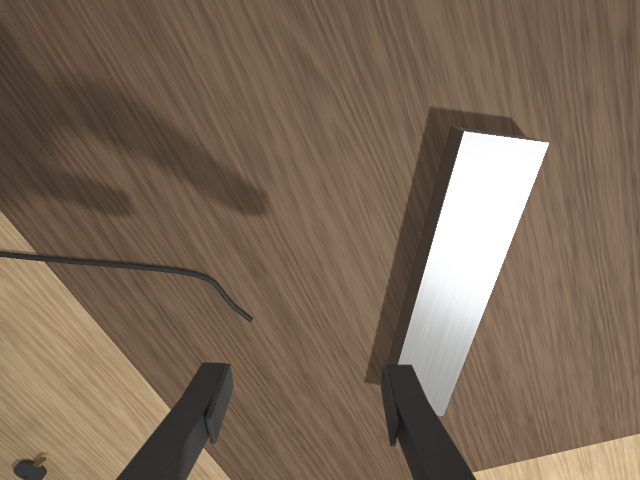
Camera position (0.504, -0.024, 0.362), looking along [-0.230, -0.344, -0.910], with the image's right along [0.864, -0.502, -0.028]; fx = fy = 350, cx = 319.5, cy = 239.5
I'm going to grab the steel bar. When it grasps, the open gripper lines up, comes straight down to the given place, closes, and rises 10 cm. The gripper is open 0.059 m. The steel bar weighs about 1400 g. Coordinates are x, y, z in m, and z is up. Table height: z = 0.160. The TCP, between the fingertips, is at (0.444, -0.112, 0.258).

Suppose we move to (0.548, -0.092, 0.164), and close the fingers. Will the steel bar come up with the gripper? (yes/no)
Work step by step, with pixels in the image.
Open fingertips: (406, 155) and (514, 154)
Their height above the table: 0.004 m
Way in: a finger hits the steel bar at (536, 149).
Answer: no

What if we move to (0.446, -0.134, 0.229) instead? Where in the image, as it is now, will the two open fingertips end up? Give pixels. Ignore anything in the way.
(278, 357) and (397, 358)

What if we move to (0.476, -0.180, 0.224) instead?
(372, 387) and (484, 388)

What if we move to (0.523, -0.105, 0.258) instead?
(408, 279) and (585, 279)

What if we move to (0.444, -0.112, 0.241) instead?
(242, 344) and (376, 345)

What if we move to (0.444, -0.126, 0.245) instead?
(259, 373) and (391, 374)

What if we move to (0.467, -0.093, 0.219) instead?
(270, 267) and (397, 267)

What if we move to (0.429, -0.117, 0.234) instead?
(227, 353) and (350, 354)
